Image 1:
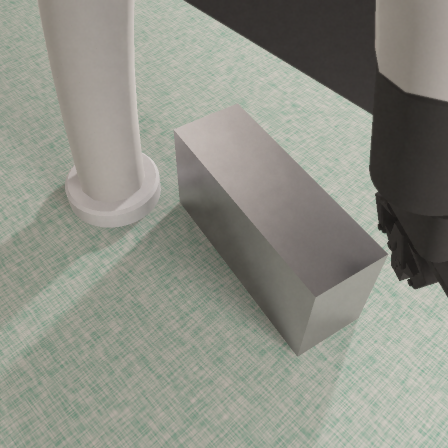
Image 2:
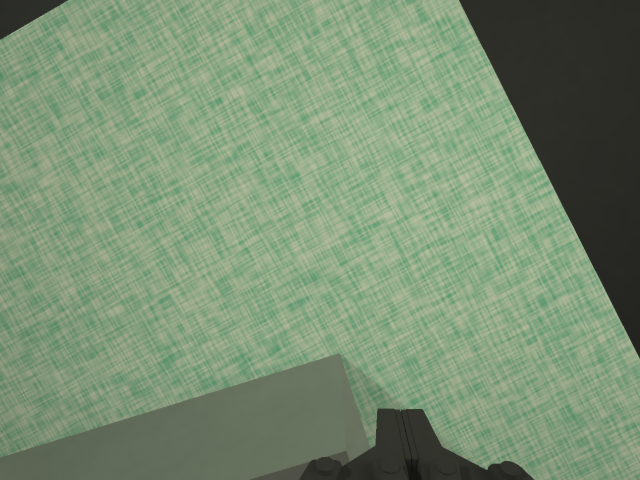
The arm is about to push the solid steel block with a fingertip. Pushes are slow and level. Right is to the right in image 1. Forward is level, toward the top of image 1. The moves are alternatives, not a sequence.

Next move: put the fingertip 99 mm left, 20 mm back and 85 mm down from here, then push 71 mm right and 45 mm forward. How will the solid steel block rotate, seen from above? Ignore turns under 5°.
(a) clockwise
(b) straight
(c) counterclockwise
c

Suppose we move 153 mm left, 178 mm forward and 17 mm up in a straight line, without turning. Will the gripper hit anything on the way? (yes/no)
no

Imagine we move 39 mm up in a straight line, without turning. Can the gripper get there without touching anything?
Yes.

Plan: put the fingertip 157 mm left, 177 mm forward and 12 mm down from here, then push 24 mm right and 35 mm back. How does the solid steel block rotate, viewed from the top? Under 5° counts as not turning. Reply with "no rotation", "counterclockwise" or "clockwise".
no rotation

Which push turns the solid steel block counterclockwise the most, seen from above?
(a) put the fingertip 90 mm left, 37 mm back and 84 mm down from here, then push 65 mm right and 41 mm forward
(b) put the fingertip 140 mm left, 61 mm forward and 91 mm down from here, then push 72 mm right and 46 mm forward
(a)

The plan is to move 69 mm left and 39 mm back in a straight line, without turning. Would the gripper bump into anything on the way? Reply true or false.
false
